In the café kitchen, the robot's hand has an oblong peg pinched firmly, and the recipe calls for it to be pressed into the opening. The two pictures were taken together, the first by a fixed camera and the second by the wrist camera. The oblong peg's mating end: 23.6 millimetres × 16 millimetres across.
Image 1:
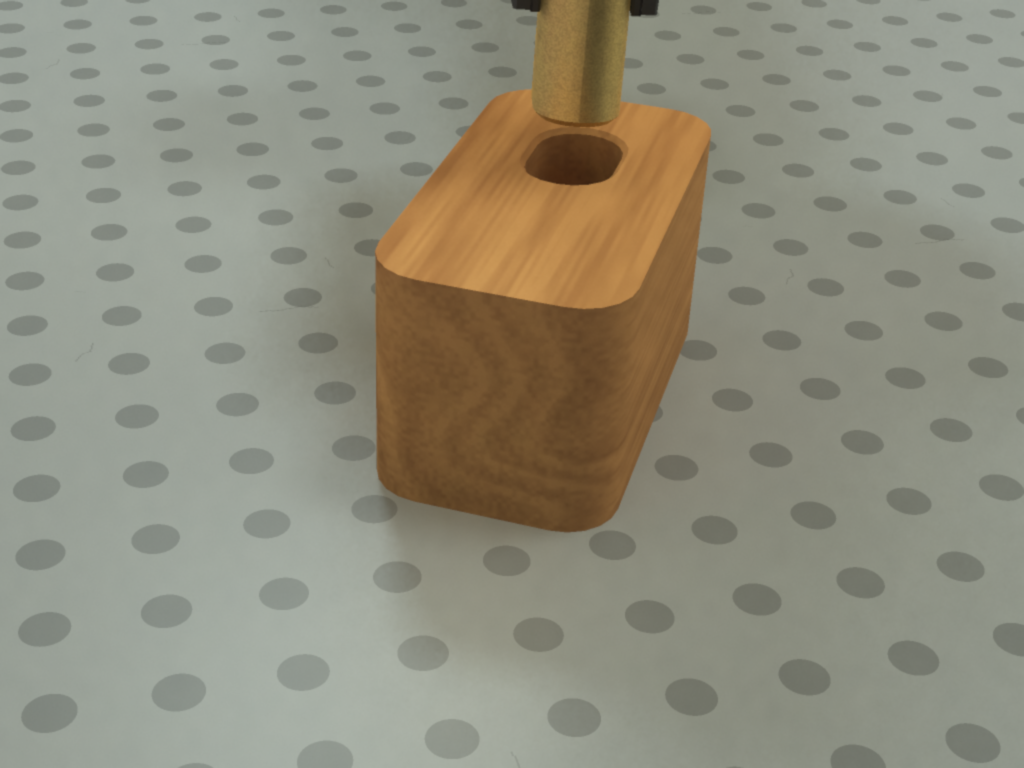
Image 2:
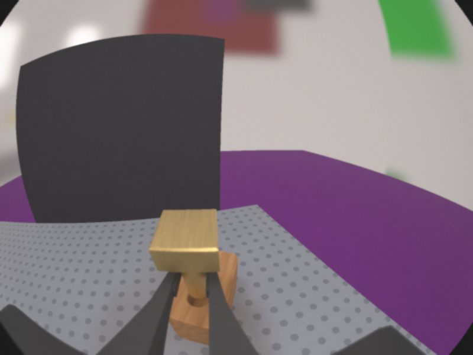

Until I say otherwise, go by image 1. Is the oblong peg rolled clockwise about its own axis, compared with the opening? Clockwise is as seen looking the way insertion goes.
no
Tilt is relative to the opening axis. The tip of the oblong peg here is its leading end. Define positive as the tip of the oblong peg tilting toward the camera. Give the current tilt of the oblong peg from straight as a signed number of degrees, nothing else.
6
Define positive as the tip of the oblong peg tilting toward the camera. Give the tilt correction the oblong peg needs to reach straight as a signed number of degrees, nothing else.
-6
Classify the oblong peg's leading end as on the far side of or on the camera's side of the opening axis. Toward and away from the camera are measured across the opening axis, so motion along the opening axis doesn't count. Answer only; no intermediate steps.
camera's side
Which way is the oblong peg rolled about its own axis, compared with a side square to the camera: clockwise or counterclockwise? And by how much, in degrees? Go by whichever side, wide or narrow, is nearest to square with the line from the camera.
5° counterclockwise
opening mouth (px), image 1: (574,155)
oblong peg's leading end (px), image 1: (574,109)
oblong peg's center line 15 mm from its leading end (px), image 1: (581,29)
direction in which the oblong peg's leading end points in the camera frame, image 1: [-0.07, 0.89, 0.45]
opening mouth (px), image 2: (199,293)
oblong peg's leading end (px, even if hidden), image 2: (199,285)
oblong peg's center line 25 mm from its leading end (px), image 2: (194,267)
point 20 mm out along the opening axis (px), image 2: (196,278)
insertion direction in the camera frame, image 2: [-0.04, 0.96, 0.29]
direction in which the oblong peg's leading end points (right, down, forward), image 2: [-0.02, 0.92, 0.39]
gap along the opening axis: 9.8 mm
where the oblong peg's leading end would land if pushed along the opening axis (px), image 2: (200,292)
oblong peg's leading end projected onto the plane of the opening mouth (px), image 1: (571,157)
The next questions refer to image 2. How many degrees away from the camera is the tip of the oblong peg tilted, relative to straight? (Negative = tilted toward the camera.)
6°
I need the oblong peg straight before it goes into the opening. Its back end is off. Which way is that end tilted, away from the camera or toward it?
Toward the camera.
